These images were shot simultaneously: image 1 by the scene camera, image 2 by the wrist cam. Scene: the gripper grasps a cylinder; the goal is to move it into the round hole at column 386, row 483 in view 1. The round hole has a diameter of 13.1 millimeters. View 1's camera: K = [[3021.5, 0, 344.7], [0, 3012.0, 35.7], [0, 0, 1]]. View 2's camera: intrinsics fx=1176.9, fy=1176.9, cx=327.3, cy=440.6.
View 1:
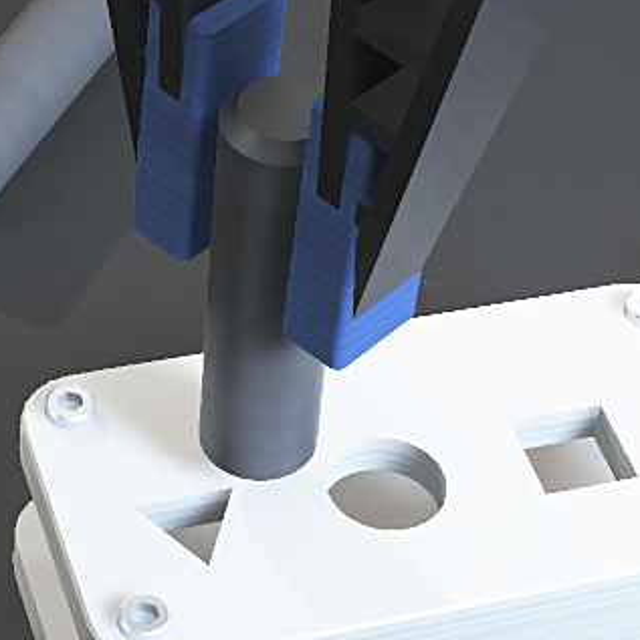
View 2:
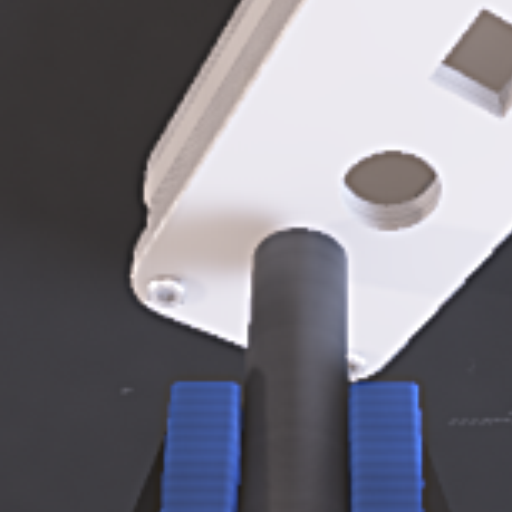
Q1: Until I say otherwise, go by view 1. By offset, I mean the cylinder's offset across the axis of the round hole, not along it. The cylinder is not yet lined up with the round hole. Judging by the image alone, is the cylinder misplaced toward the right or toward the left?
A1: Toward the left
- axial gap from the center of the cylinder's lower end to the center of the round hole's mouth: 2.8 mm
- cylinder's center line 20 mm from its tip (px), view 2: (297, 370)
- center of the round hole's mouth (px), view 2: (390, 192)
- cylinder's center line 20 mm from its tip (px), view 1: (268, 315)
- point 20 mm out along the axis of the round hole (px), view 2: (396, 303)

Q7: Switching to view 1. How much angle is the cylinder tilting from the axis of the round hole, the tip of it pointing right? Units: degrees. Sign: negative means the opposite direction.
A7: 2

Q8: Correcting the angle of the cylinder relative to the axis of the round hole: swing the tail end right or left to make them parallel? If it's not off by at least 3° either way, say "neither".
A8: neither

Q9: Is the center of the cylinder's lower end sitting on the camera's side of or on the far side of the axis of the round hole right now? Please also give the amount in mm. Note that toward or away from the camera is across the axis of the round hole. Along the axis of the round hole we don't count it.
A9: 0.0 mm
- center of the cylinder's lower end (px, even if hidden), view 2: (300, 253)
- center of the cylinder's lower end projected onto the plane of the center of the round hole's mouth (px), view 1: (255, 463)
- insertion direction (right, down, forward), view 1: [-0.11, 0.76, 0.64]
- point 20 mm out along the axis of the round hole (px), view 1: (408, 353)
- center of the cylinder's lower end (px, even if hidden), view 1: (257, 445)
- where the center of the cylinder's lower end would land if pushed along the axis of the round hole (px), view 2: (300, 239)

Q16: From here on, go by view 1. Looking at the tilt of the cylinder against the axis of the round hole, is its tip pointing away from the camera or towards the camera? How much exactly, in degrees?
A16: 2° away
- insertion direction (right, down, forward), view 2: [0.00, -0.79, 0.62]
